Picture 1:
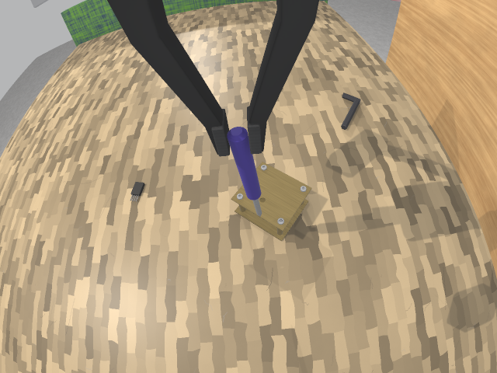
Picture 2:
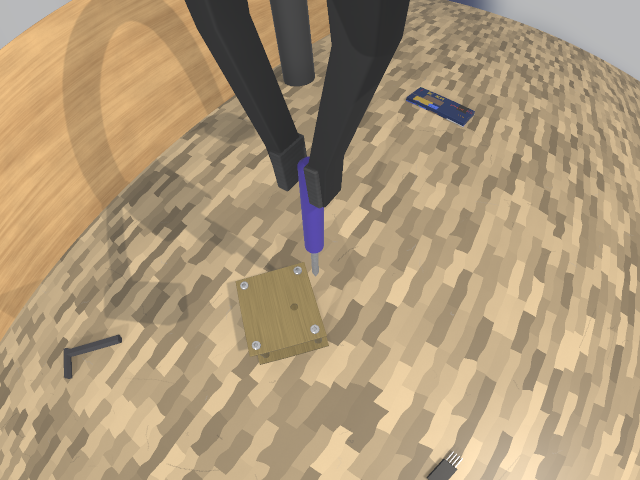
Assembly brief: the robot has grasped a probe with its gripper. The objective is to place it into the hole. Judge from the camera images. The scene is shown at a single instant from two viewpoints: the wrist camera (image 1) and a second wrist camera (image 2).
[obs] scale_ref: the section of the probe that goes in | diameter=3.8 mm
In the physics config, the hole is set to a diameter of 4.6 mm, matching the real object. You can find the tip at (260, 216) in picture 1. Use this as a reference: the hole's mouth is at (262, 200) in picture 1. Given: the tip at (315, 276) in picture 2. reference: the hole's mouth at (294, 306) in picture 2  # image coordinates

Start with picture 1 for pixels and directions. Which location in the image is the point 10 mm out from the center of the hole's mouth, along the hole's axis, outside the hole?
(262, 193)
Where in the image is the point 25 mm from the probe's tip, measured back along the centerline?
(255, 200)
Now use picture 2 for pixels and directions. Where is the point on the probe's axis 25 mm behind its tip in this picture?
(314, 255)
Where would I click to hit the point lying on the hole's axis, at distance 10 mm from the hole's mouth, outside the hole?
(291, 300)
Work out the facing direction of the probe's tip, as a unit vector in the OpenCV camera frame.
[0.01, 0.52, 0.85]
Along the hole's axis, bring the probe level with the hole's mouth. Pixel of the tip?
(317, 284)
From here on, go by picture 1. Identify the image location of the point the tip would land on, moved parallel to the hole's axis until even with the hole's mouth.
(260, 222)
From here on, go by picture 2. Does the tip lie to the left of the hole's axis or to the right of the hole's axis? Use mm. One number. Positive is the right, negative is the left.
17
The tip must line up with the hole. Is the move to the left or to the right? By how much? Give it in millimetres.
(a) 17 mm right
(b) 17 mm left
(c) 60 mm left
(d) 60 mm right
b
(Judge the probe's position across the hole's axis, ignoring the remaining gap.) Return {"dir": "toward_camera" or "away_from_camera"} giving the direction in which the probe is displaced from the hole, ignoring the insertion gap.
{"dir": "away_from_camera"}
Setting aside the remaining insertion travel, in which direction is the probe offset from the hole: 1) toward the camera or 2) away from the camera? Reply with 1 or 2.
2
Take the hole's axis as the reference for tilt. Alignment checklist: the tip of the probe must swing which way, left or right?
right
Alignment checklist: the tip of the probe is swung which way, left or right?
left
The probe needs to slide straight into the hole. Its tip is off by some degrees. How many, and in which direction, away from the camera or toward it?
2 degrees, away from the camera.
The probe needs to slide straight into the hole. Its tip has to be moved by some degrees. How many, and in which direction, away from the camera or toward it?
2 degrees, toward the camera.
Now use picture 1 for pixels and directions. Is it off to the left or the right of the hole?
left
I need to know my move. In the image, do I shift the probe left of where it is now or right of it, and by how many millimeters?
Right of it, 3 mm
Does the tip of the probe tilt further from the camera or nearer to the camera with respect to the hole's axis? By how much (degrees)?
1° further
